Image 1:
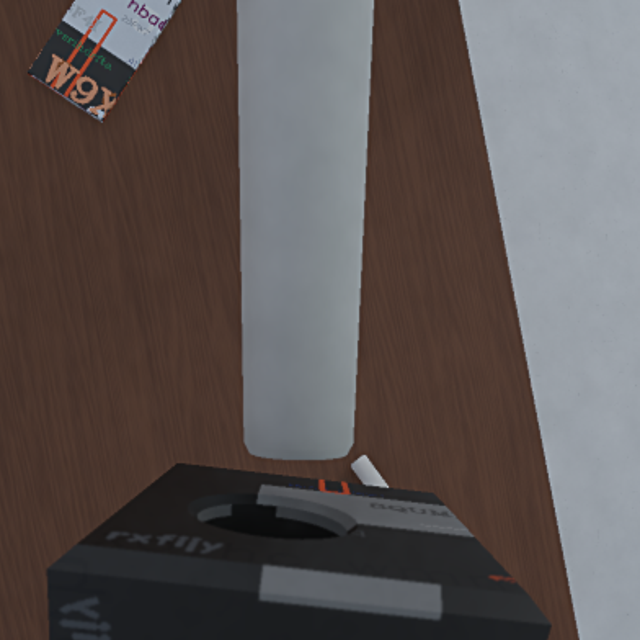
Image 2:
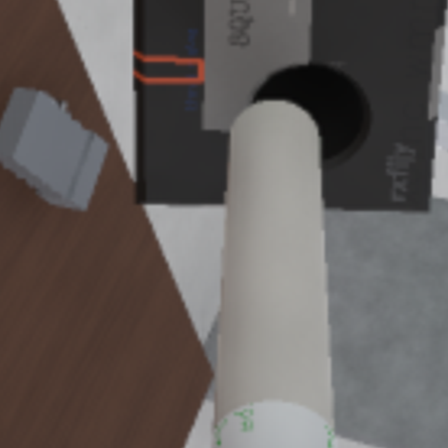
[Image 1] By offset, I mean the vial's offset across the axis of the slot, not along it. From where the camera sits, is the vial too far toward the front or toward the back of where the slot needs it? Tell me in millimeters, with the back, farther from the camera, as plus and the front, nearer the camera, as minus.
+3.8 mm
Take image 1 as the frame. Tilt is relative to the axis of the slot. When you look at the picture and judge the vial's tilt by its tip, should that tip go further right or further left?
The tip should go further left.
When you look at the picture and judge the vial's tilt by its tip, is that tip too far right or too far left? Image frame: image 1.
The tip is too far right.
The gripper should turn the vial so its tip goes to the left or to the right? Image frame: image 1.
So the tip goes to the left.
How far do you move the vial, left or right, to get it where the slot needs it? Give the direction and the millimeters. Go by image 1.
1.6 mm left
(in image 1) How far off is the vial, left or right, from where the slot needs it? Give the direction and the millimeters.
1.6 mm right
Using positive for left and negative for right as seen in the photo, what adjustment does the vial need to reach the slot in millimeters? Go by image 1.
+1.6 mm
